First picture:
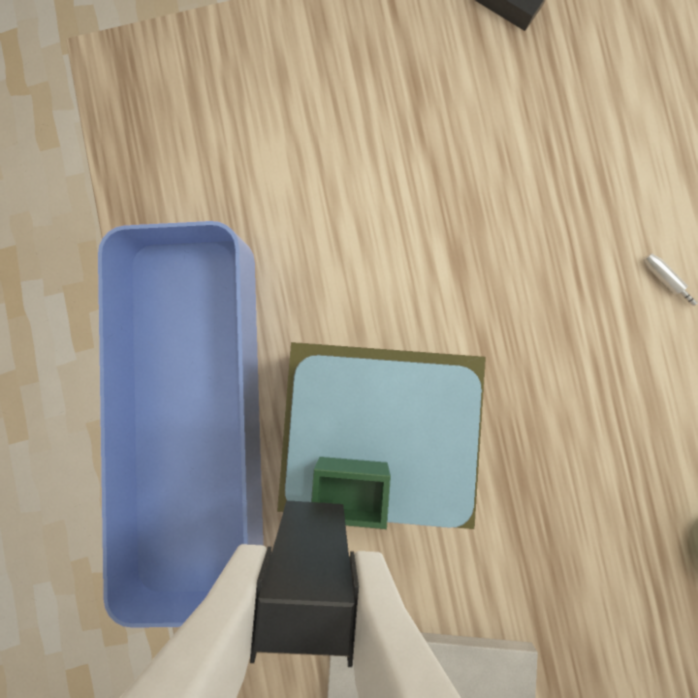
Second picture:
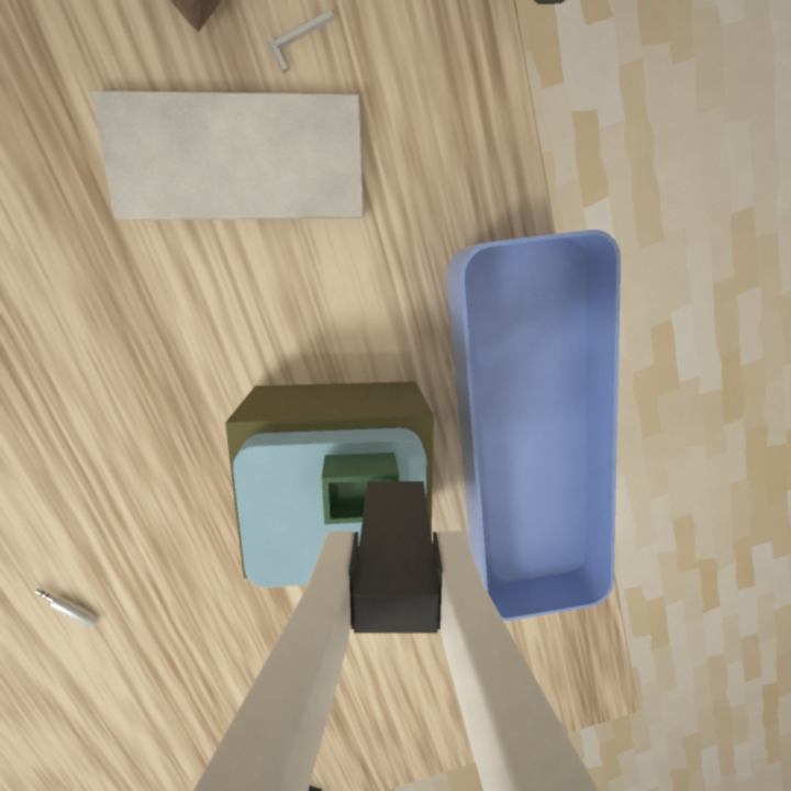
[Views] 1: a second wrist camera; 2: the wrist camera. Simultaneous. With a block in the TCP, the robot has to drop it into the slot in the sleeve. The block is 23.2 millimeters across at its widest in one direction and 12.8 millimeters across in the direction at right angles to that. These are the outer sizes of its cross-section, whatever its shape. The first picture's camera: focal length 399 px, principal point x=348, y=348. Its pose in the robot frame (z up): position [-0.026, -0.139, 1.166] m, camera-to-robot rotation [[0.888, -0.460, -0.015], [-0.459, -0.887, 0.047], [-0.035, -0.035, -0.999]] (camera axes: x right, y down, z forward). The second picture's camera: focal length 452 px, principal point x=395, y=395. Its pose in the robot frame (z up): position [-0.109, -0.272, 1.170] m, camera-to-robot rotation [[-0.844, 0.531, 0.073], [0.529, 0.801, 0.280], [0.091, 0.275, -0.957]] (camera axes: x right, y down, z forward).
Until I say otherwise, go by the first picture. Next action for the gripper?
Swing the block's rear end 5 degrees left, pivoting on its tip. Move the block 13.3 mm right and 7.8 mm towards the camera. Then guide it straight in.

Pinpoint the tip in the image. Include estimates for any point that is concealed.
x=313, y=517

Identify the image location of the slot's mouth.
x=350, y=499

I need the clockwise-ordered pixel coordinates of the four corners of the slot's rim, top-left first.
x=319, y=476, x=383, y=481, x=380, y=522, x=316, y=517

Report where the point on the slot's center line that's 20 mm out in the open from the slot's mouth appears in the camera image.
x=348, y=517

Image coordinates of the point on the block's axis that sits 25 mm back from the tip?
x=311, y=545

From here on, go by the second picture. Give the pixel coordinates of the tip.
x=395, y=494

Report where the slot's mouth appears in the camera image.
x=361, y=499

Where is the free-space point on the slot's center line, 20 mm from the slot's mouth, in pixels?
x=362, y=525

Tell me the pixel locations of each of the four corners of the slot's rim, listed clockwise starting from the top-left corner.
x=328, y=483, x=393, y=480, x=393, y=515, x=330, y=519

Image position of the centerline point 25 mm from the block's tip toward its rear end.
x=395, y=527

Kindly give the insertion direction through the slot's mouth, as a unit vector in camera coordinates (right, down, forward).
[-0.09, -0.27, 0.96]

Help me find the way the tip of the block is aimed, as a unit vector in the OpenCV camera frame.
[0.00, -0.28, 0.96]

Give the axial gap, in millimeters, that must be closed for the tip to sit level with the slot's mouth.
7.7 mm

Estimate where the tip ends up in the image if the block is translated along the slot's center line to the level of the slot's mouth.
x=394, y=485

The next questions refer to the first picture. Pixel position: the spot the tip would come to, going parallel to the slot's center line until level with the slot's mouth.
x=316, y=510
